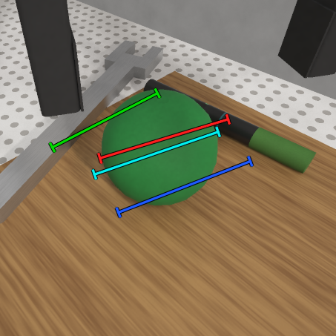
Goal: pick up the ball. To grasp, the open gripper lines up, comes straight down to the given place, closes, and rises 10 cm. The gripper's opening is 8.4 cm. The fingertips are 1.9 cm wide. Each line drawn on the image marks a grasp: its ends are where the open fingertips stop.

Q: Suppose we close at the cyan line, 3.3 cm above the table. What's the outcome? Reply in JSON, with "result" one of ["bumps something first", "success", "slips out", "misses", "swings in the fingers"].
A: {"result": "success"}
